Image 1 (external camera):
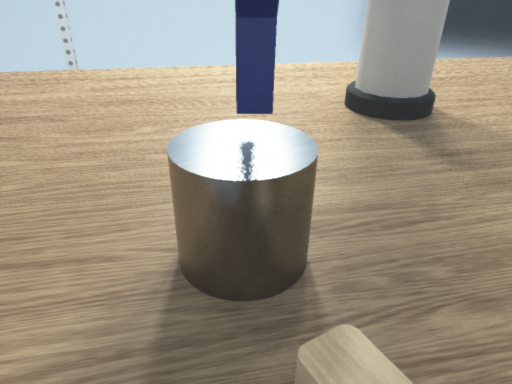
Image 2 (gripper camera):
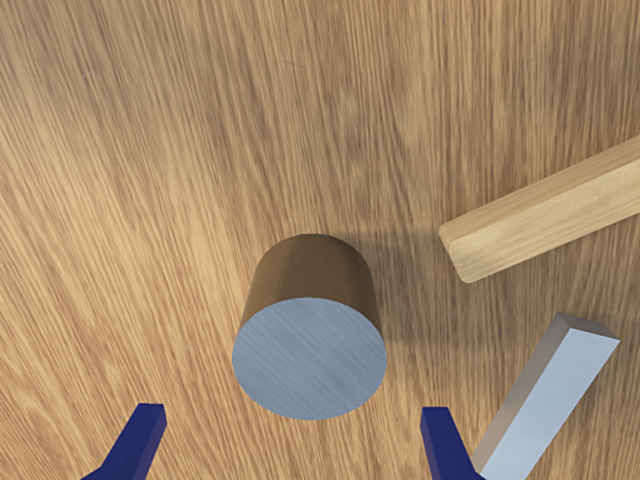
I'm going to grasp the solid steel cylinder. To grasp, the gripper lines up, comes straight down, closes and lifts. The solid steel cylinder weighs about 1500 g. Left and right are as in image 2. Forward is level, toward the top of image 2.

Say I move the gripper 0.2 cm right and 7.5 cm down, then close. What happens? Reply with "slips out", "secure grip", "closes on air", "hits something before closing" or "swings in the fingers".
secure grip

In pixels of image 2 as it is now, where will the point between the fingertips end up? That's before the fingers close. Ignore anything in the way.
(306, 300)
